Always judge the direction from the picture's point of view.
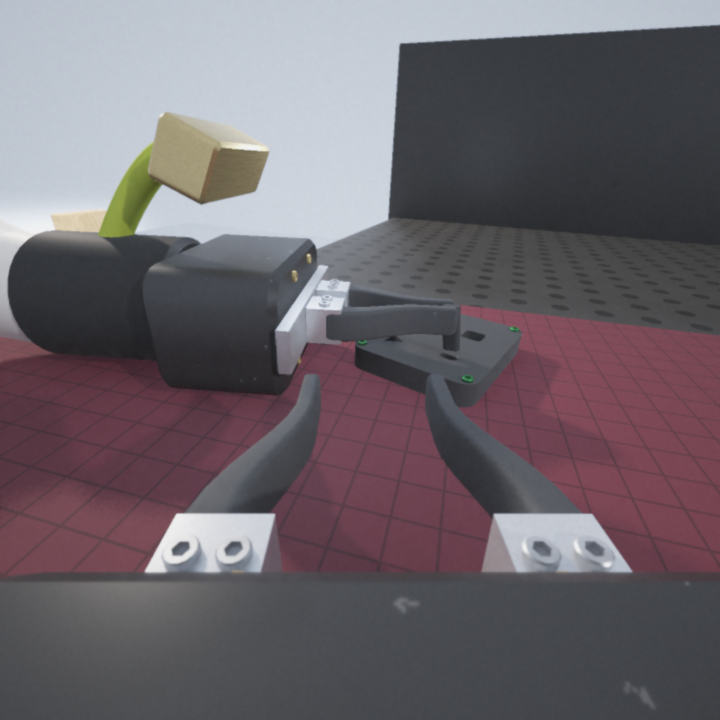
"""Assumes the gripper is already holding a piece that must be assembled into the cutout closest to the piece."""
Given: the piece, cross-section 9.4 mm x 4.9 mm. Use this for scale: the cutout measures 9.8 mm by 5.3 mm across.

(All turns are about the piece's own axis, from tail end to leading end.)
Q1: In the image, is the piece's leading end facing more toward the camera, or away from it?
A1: Away

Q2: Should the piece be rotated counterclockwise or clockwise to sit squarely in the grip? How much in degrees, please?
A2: Counterclockwise, 25°
